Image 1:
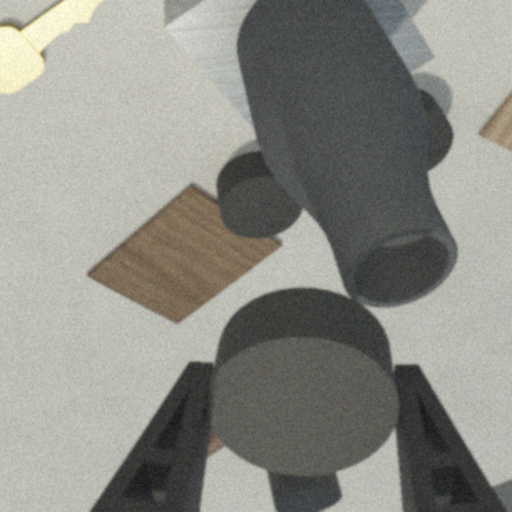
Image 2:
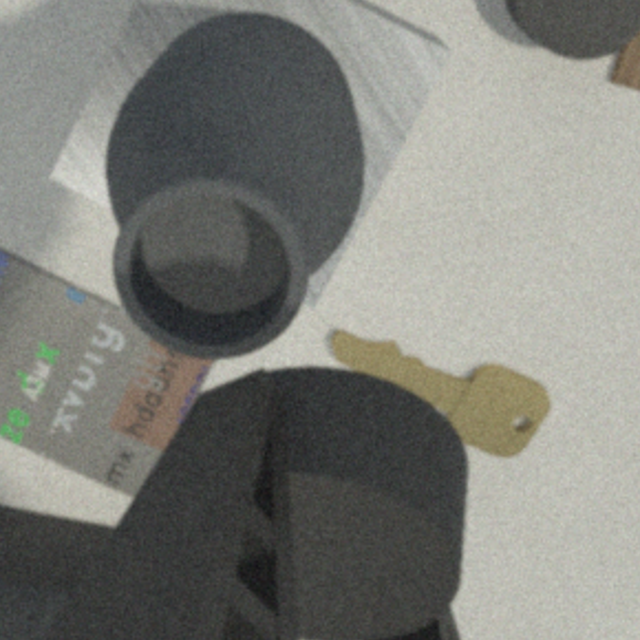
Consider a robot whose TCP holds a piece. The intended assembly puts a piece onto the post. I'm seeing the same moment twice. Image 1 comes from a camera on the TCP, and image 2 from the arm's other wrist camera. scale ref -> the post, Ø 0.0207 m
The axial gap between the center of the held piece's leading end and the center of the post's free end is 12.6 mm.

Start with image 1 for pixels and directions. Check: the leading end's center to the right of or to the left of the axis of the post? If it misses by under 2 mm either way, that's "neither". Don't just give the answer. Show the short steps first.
Leading end at [304, 357], post at [402, 270]
Gap along the axis ≈ 12.6 mm
Pushed straight on, it lands at [289, 298]
Its miss has a component of 116.4 px to the left
Scale that way ≈ 5.95 px/mm
Offset = 116.4 / 5.95 = 19.6 mm
Answer: left
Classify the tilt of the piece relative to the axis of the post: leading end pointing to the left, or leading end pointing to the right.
right
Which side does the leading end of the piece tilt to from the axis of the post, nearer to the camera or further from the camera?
further
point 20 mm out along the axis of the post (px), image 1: [441, 361]
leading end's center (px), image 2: [330, 460]
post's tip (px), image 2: [209, 272]
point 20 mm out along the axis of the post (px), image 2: [191, 347]
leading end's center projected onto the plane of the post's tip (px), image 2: [327, 404]
